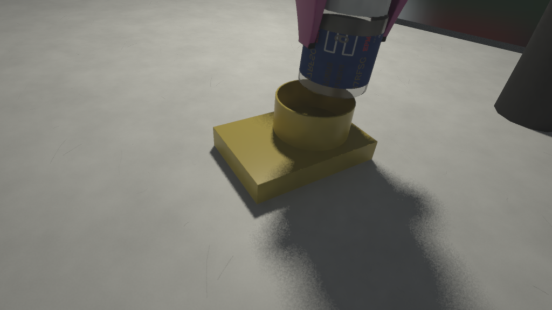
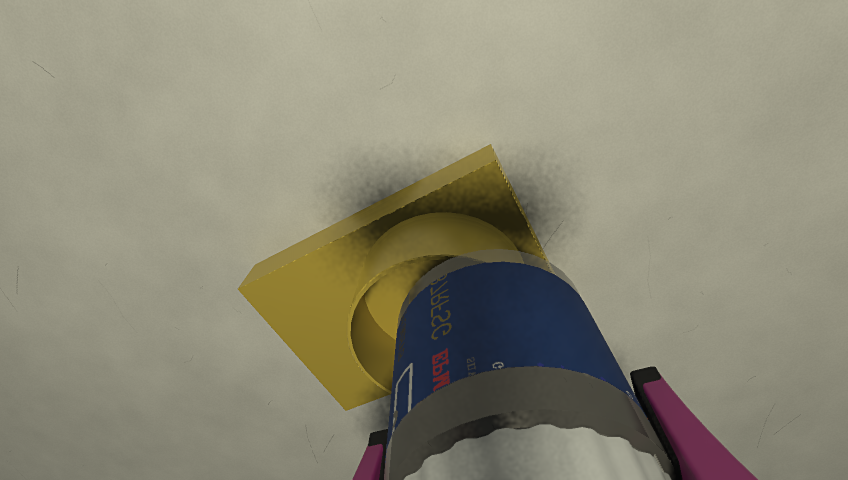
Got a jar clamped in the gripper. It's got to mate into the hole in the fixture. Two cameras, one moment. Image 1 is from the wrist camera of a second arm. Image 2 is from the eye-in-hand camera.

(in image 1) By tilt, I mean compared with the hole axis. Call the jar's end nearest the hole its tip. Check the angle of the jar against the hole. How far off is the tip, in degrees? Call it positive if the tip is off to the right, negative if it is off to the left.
-2°

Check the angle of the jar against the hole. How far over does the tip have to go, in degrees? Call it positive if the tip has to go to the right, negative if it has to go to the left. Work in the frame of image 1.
+2°

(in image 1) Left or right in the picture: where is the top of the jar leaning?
Right

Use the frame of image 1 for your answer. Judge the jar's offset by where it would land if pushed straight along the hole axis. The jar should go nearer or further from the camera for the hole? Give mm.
Nearer, 15 mm.

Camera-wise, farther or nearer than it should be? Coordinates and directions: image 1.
Farther

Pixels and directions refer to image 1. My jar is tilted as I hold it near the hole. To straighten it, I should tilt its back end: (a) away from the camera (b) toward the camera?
b

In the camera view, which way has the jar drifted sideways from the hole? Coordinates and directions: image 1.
To the right

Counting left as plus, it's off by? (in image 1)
-12 mm

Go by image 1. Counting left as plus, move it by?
12 mm
